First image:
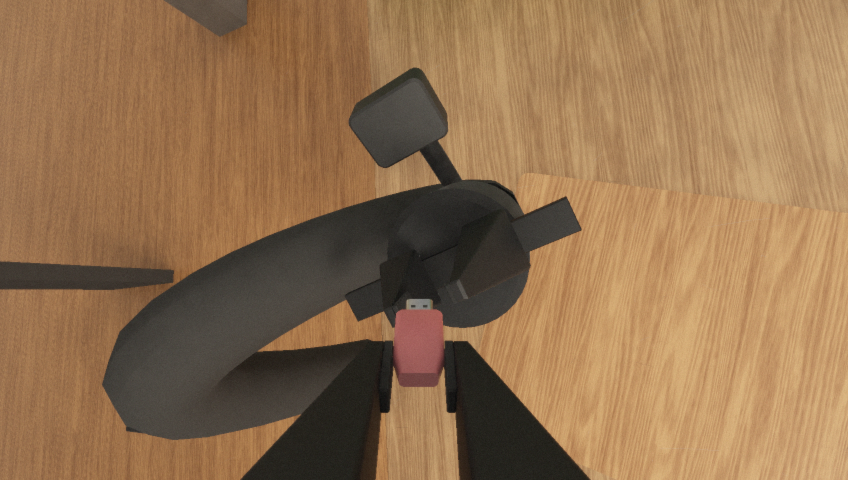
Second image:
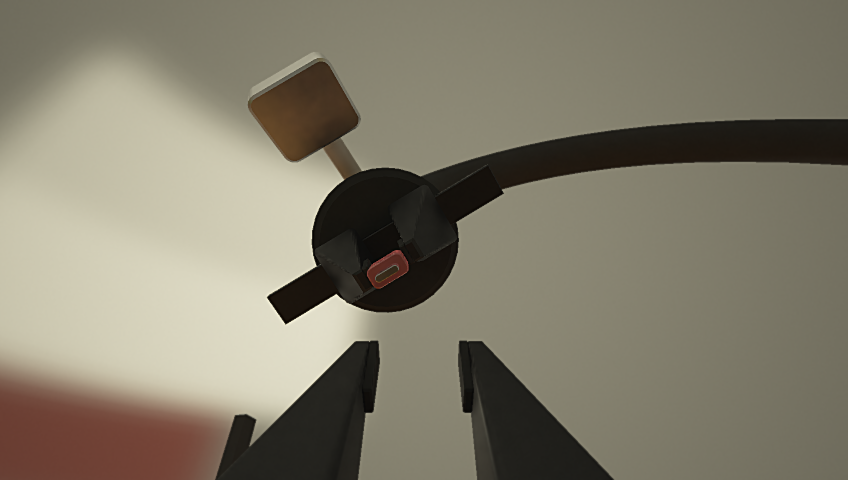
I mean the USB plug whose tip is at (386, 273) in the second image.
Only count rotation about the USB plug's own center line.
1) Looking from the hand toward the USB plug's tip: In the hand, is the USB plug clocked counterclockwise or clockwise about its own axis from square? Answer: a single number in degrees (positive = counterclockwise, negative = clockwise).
0
